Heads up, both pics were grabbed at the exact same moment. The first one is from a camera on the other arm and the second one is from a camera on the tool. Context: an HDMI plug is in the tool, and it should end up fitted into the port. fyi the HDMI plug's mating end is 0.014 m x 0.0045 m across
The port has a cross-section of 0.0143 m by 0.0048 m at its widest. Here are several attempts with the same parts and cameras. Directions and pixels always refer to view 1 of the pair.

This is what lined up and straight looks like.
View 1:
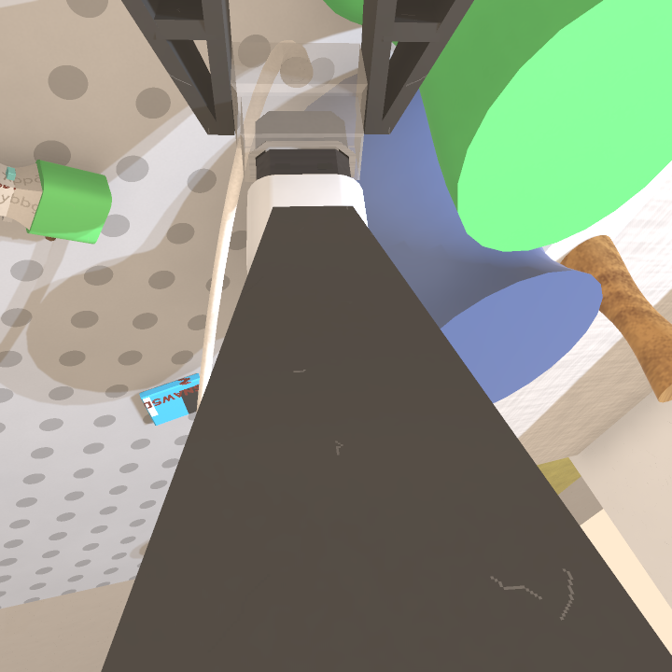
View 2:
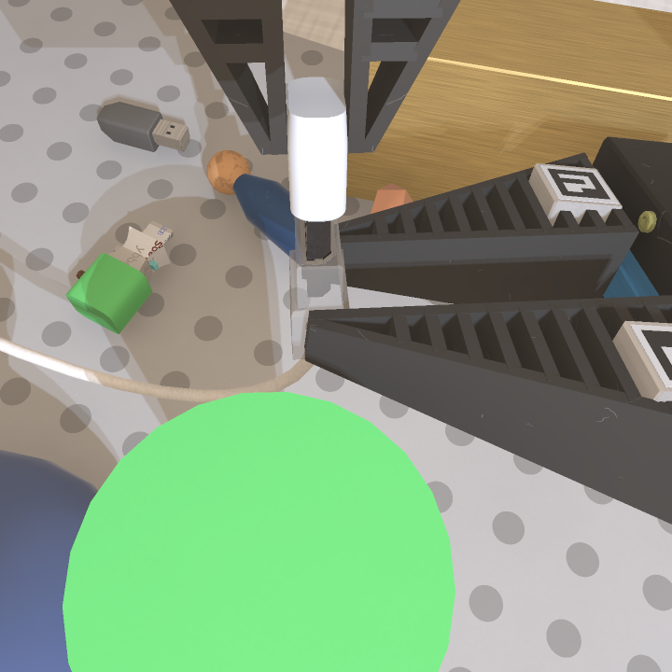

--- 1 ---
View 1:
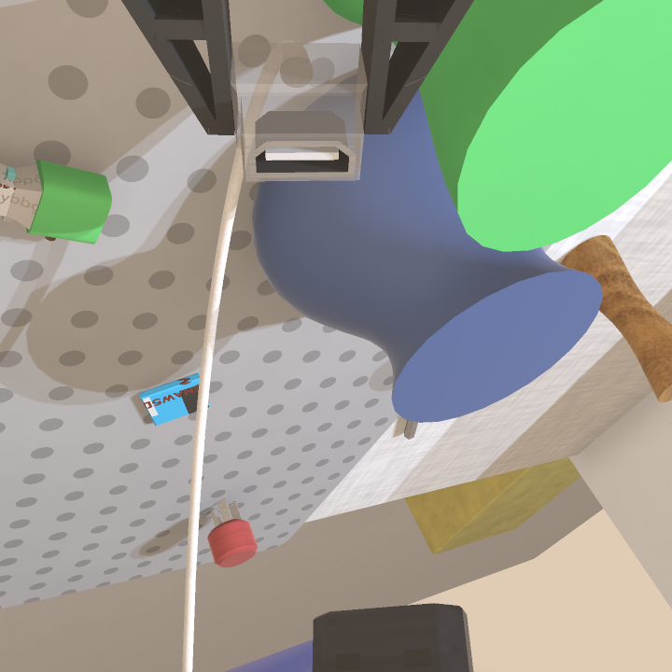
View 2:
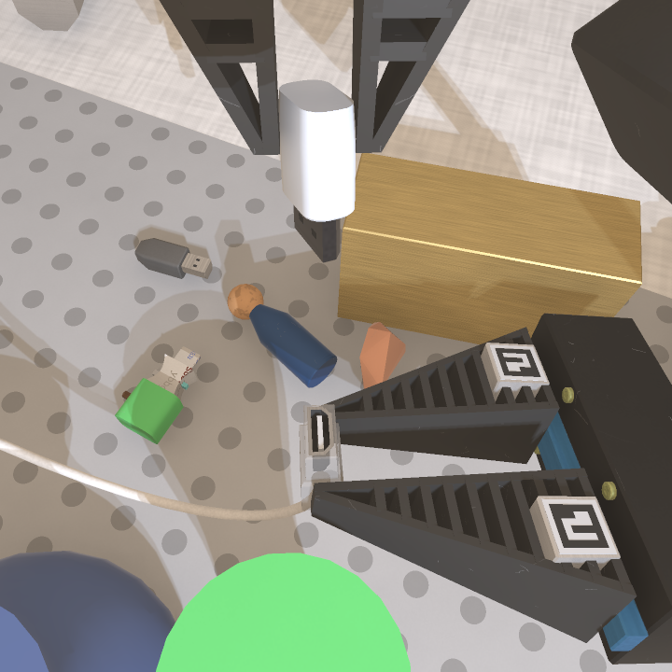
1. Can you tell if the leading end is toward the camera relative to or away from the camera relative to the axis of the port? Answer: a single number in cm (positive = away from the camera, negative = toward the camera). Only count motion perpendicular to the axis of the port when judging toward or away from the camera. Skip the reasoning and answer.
0.06

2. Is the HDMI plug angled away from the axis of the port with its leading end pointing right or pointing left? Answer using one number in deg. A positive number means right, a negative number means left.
4.2

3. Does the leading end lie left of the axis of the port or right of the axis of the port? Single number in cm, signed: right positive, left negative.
0.49
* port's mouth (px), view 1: (302, 159)
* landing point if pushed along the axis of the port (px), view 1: (334, 159)

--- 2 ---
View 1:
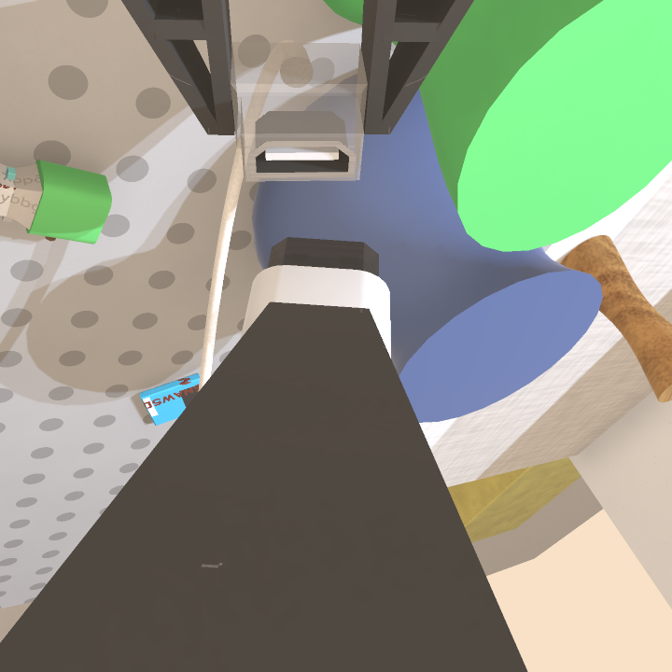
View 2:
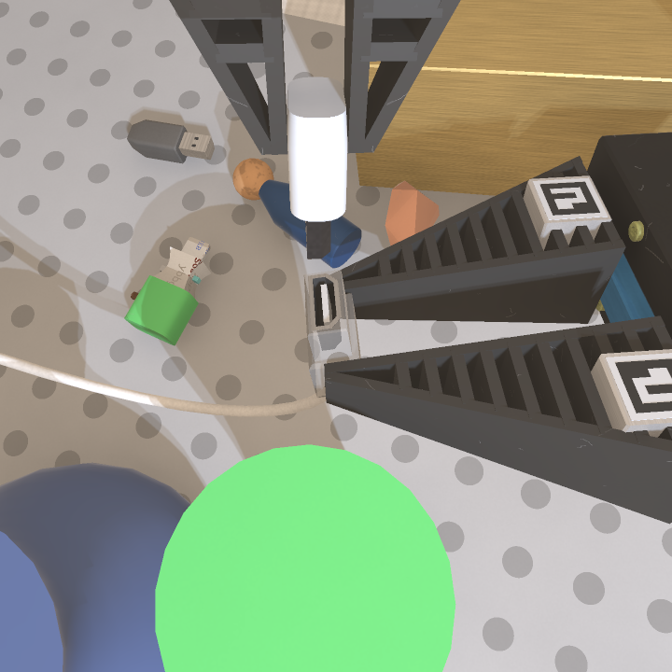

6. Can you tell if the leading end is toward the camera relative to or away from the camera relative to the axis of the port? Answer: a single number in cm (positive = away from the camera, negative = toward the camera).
-0.14

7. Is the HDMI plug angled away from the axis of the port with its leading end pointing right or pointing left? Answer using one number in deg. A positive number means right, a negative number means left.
6.6

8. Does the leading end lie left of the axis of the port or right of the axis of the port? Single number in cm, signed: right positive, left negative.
0.22
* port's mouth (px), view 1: (302, 159)
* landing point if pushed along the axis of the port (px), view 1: (316, 151)

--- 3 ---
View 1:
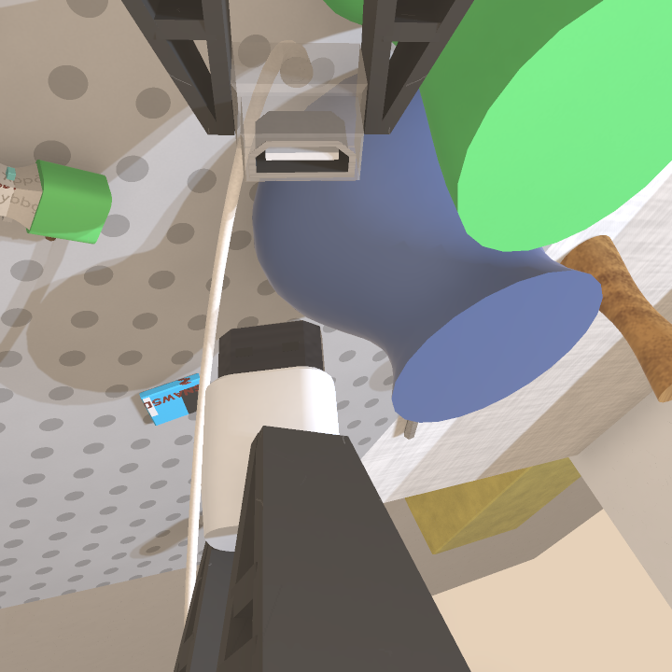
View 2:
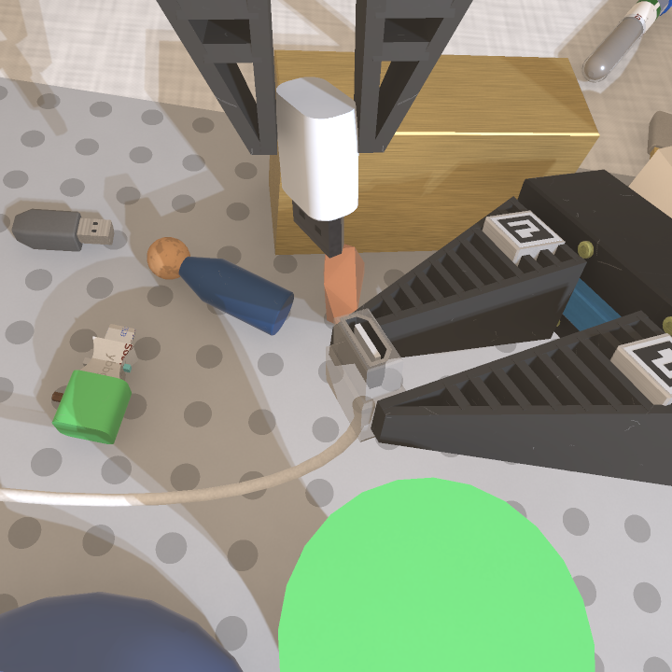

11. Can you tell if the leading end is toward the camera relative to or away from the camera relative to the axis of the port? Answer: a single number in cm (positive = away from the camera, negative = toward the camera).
0.85

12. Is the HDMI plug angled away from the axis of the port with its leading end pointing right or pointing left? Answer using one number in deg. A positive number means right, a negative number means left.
-0.2

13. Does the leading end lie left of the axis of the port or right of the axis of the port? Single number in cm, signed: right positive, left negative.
-0.57
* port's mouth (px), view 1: (302, 159)
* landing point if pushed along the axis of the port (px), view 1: (268, 203)

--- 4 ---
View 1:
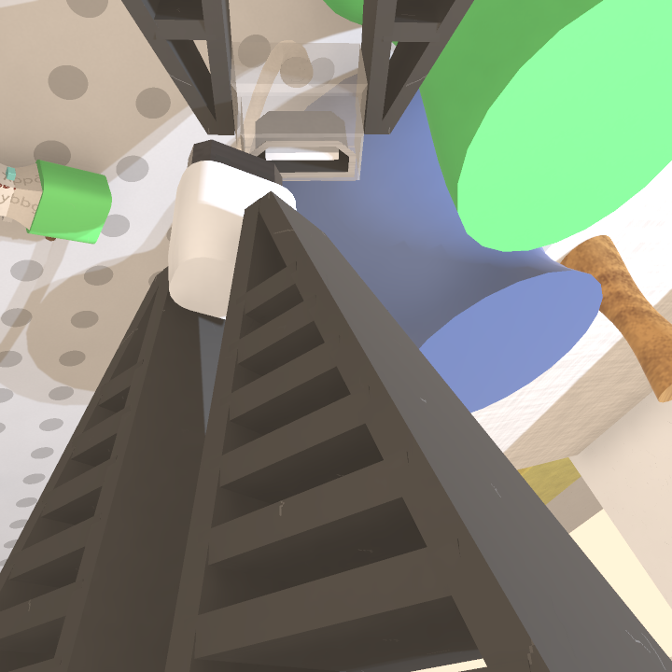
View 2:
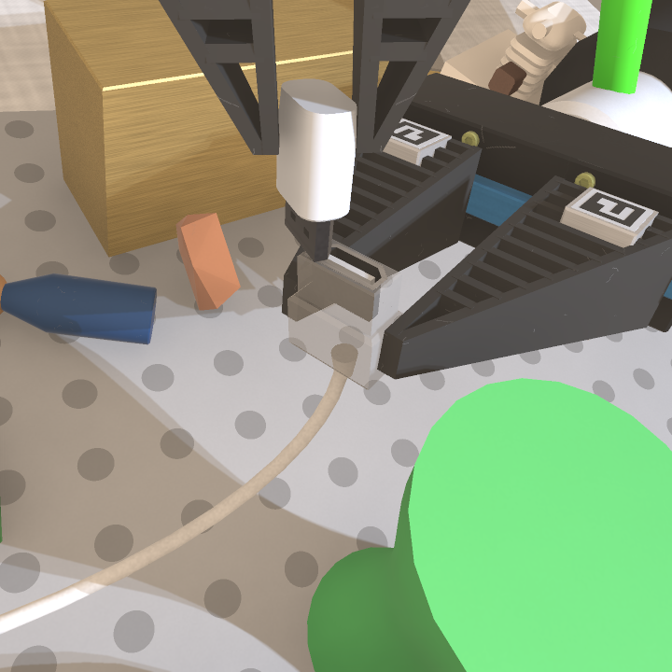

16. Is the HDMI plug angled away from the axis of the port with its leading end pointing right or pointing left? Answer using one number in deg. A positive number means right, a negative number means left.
-0.3

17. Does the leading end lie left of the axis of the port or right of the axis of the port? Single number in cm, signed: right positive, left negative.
-0.97
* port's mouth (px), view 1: (302, 159)
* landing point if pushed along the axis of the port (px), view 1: (238, 160)
